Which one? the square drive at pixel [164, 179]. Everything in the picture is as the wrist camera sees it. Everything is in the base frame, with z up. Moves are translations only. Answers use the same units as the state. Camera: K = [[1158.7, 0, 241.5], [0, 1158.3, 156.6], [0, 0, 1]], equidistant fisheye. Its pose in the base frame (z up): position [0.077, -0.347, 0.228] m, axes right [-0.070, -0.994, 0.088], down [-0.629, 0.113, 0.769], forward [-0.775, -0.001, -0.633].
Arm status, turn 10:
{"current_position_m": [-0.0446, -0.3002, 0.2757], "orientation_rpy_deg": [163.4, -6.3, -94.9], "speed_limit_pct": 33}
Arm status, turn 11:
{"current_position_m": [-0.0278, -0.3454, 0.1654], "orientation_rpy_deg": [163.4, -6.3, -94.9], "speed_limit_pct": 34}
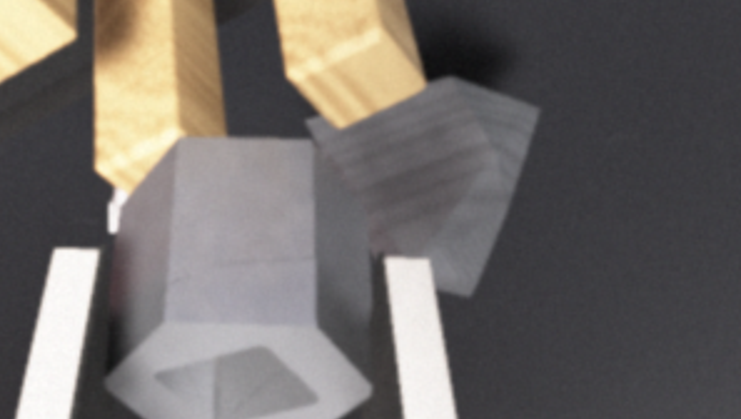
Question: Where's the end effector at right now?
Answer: [-0.0278, -0.3454, 0.1654]

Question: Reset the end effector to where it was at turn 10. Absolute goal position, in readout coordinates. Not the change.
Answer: [-0.0446, -0.3002, 0.2757]

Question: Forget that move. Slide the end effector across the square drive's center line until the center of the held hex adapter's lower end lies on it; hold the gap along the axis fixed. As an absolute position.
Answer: [-0.0350, -0.3360, 0.1654]

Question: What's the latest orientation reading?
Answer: [163.4, -6.3, -94.9]
